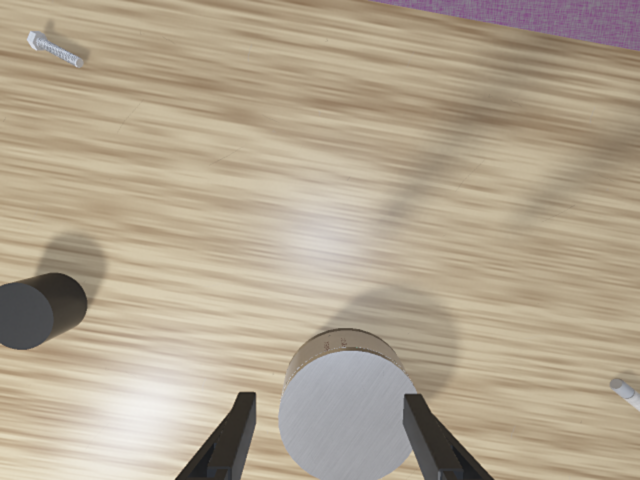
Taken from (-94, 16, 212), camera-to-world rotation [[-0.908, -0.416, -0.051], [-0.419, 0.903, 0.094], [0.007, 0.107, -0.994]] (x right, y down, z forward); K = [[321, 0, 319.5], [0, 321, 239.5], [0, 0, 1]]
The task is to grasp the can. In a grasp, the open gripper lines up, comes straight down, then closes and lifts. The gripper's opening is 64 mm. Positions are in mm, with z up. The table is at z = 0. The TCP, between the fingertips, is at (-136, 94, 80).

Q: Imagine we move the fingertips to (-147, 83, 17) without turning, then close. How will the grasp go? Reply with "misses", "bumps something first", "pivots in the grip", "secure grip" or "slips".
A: slips
